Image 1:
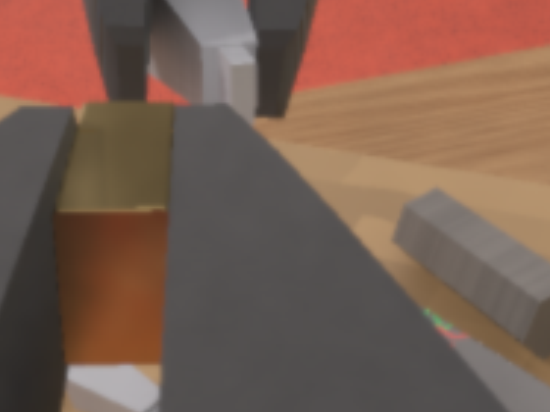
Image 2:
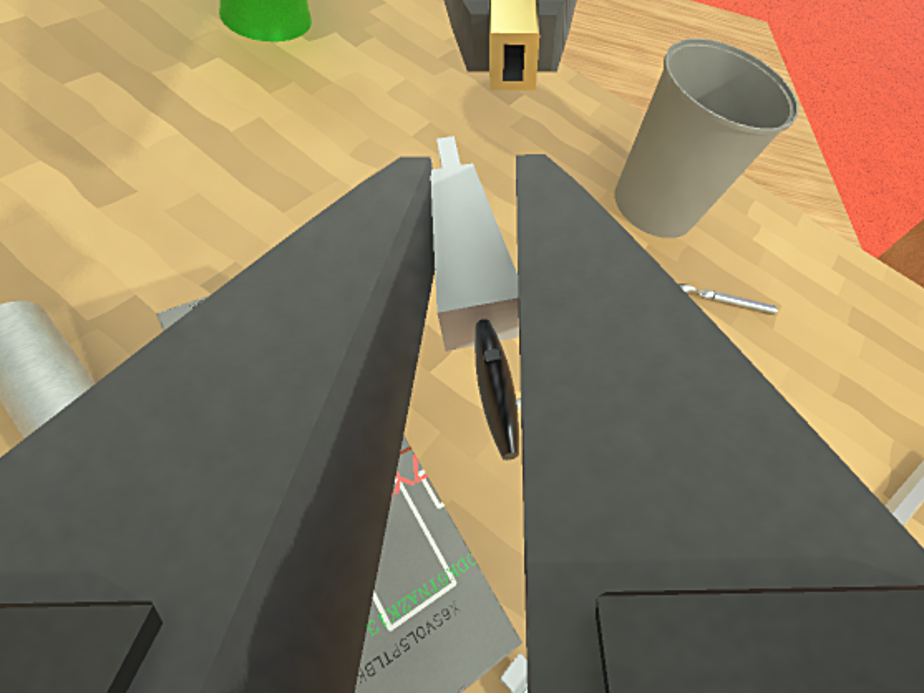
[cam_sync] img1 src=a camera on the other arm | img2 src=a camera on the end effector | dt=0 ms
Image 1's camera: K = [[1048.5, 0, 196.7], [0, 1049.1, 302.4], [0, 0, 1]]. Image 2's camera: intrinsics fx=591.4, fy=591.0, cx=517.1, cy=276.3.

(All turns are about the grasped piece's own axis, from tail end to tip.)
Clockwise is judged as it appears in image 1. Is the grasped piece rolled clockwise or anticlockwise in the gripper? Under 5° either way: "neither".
neither
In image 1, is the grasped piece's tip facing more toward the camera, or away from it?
Toward
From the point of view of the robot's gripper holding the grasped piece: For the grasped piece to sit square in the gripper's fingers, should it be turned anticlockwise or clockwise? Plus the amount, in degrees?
Anticlockwise, 2°
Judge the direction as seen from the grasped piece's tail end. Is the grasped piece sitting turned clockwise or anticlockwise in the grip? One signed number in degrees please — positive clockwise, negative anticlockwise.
2
